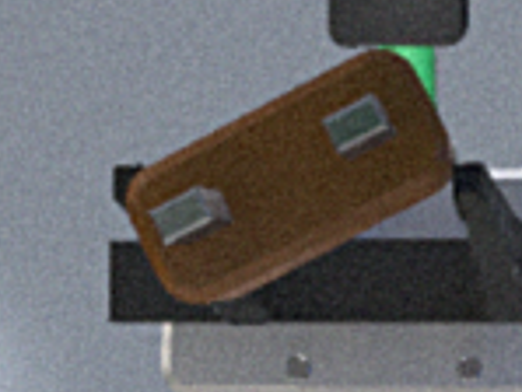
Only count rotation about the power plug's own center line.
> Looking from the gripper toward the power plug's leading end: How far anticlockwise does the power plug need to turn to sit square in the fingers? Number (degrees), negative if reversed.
27

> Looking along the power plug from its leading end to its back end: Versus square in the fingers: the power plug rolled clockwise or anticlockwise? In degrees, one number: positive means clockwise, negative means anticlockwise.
-27
